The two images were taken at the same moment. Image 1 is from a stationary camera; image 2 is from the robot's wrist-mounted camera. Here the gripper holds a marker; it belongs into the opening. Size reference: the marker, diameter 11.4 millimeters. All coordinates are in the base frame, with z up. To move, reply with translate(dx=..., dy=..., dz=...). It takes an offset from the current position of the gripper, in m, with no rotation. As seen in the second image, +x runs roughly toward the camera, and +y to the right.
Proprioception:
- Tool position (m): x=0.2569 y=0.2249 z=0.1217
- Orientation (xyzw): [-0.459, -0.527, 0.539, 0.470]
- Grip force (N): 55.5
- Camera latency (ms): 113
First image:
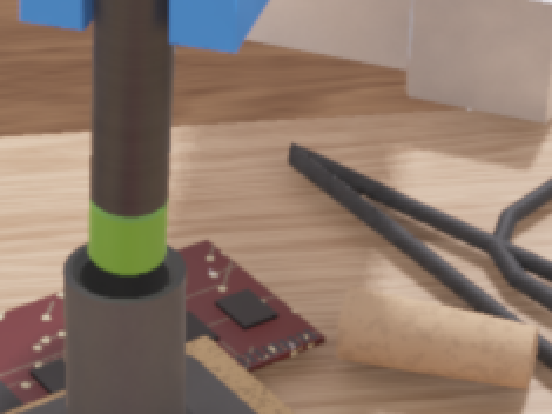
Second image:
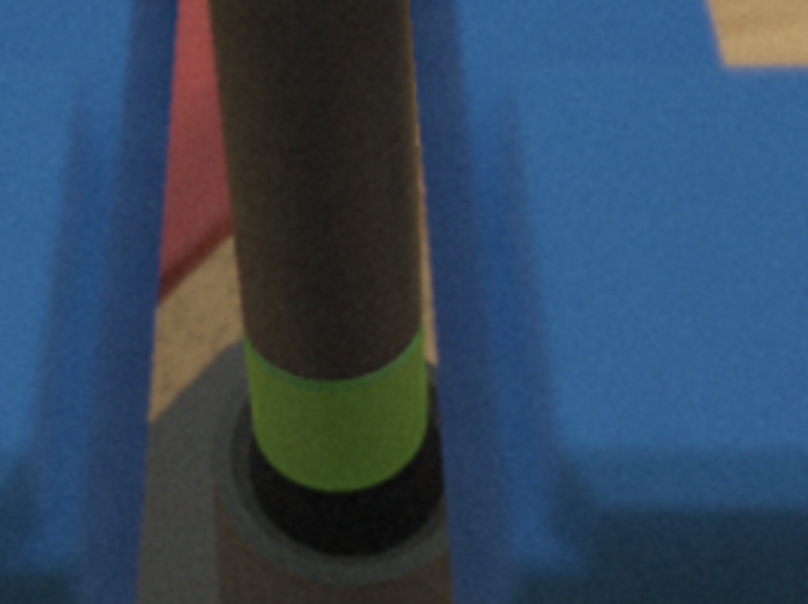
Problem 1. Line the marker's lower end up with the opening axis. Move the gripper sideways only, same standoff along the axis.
translate(dx=0.0003, dy=0.0005, dz=0.0000)
